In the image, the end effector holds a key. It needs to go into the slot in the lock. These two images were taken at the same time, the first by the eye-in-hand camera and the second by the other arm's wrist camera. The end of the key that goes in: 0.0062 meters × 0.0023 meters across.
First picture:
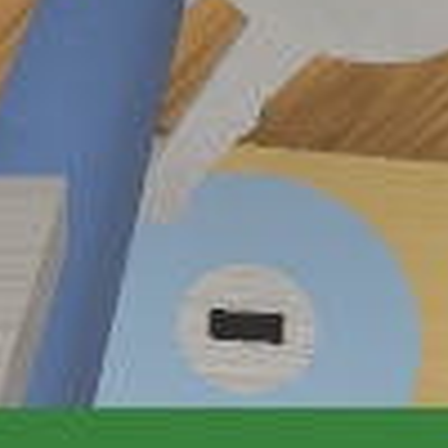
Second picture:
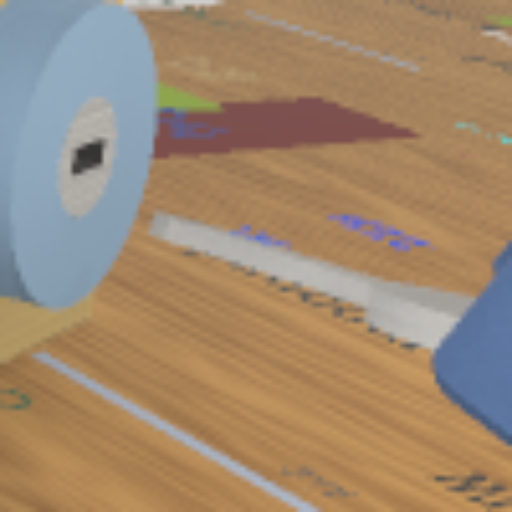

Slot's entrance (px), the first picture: [246, 326]
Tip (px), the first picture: [159, 210]
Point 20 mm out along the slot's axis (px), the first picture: [274, 196]
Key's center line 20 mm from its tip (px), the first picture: [244, 88]
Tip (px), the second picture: [157, 223]
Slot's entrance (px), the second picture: [88, 156]
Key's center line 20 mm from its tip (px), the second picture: [311, 273]
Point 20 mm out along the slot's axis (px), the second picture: [273, 197]
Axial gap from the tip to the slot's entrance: 0.4 cm
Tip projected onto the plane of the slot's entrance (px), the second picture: [119, 215]
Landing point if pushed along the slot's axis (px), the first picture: [155, 238]
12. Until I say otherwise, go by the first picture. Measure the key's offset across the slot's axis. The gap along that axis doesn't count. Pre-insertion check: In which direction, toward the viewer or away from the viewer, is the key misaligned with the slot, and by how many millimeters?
Away from the viewer, 7 mm
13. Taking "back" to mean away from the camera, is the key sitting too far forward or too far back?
too far back
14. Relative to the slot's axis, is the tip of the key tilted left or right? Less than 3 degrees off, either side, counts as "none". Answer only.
Left
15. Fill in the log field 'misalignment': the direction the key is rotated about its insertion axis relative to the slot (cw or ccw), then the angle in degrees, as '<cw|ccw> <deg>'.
cw 13
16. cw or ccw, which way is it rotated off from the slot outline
cw
